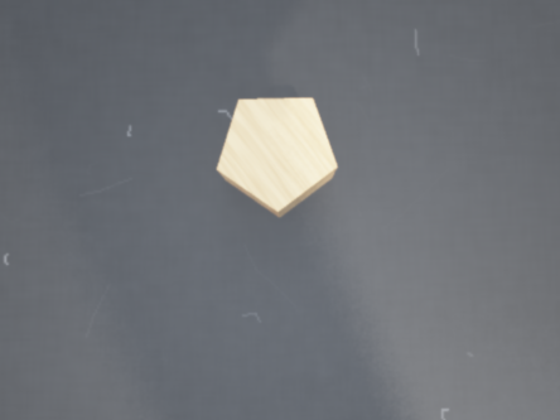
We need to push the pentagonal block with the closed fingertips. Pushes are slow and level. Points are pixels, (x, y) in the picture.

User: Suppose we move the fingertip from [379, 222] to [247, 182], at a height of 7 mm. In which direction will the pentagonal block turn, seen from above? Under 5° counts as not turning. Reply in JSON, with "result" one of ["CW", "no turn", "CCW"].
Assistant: {"result": "CW"}
